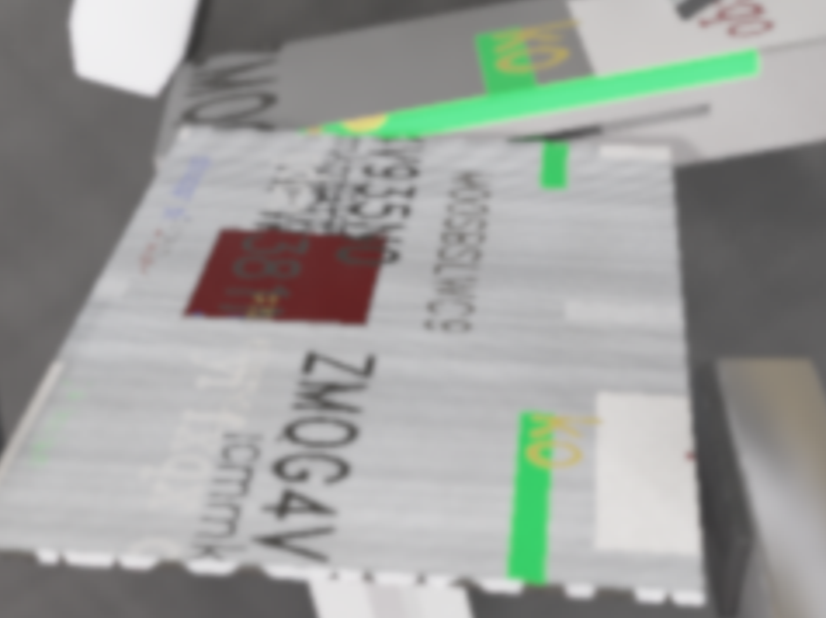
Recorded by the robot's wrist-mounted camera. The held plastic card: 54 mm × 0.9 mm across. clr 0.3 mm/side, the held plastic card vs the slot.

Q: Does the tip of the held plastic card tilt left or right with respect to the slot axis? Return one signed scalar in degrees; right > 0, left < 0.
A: 7
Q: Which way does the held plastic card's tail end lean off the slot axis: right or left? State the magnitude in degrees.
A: 7° left
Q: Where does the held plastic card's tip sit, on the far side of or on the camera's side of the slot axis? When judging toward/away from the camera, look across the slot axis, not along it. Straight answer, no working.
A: camera's side
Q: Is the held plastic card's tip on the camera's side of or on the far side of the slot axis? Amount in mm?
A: 3.8 mm to the camera's side
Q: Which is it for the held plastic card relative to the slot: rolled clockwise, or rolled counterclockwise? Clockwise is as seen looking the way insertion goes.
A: clockwise
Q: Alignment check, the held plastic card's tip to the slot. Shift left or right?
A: right
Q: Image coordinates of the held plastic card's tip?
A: (423, 141)
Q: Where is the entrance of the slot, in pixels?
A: (469, 152)
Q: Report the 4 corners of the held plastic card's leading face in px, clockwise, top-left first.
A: (195, 128), (657, 147), (656, 154), (196, 135)
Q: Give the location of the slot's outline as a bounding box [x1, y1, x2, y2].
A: [242, 104, 701, 198]
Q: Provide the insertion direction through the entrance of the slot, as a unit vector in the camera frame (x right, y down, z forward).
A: [-0.01, -0.53, 0.85]
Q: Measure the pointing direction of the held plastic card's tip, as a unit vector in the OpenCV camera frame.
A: [0.11, -0.54, 0.83]
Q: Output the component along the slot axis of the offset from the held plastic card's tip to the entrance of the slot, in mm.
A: 4.6
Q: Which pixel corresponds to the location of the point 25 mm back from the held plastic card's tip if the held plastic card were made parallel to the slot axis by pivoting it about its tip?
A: (433, 227)
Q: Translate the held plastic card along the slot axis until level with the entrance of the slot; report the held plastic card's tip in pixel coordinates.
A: (422, 127)
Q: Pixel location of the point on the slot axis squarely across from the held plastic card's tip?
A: (472, 166)
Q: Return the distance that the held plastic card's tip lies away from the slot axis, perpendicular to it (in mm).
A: 6.2
